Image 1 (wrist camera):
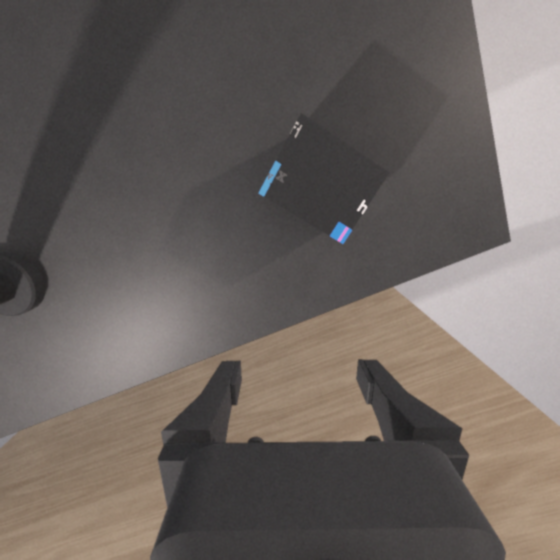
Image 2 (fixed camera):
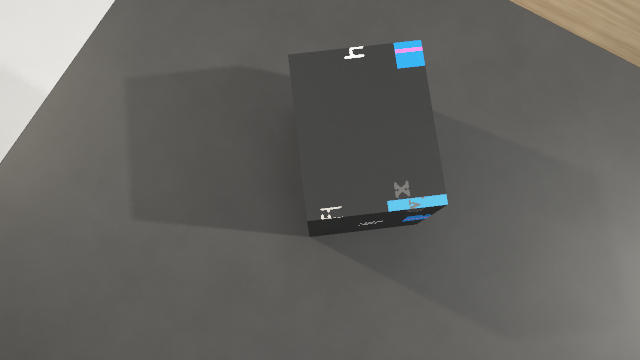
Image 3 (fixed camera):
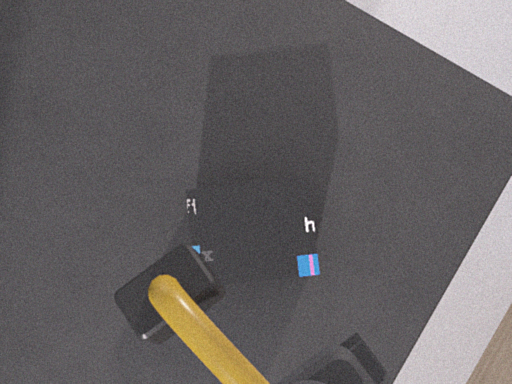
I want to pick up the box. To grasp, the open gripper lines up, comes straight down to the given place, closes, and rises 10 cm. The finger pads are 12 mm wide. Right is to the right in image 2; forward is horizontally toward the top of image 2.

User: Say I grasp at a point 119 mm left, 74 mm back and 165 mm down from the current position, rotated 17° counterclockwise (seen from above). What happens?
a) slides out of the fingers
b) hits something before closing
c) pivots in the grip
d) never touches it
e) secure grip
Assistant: a
